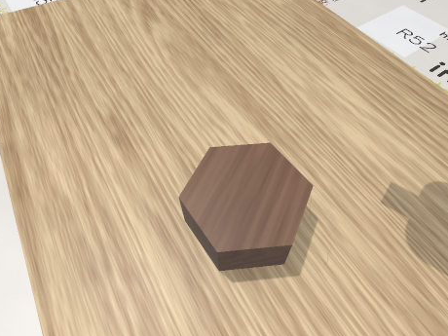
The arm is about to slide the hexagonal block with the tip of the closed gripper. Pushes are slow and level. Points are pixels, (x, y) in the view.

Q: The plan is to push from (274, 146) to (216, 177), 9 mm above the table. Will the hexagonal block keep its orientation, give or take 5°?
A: No.

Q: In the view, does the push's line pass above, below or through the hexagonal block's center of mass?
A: Above it

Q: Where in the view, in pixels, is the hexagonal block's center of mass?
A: (245, 204)
